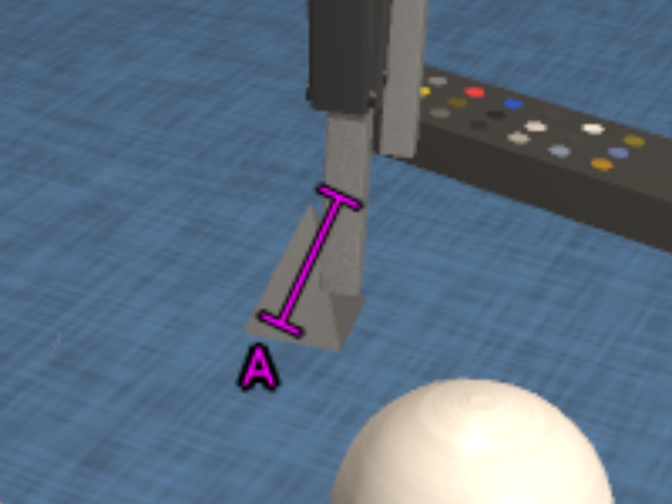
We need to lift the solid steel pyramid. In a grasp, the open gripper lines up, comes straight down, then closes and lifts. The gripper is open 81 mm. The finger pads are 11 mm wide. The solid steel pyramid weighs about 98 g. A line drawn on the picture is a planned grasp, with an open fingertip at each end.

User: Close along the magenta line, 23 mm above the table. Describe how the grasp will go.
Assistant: It's held firmly, and lifts cleanly.
